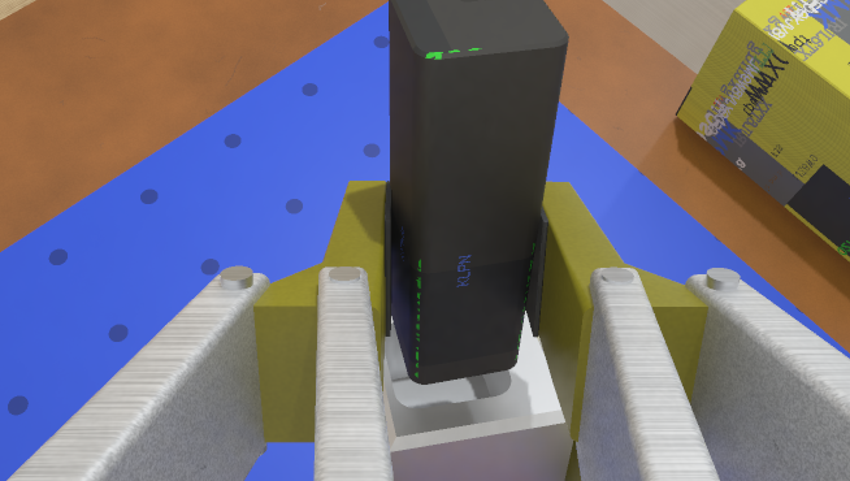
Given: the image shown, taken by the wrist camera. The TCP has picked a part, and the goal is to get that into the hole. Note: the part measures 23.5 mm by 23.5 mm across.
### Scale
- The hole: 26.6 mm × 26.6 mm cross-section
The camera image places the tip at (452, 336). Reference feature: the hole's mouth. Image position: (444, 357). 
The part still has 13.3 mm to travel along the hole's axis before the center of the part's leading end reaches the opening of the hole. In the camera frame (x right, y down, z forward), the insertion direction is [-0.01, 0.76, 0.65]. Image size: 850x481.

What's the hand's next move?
Swing the part's back end 3° away from the camera, pivoting on its tip. Move the part 1 mm left and 6 mm away from the camera. Then slide it straight in.
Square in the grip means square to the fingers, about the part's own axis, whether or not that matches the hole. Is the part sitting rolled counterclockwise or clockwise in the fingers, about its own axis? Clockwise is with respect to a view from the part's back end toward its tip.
Counterclockwise
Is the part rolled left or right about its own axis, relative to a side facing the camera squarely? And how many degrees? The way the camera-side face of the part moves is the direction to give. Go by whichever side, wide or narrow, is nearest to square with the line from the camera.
Right, 18°
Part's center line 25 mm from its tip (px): (458, 252)
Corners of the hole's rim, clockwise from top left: (378, 324), (485, 308), (517, 392), (398, 411)
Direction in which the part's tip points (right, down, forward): [-0.02, 0.73, 0.69]
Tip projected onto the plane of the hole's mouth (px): (450, 376)
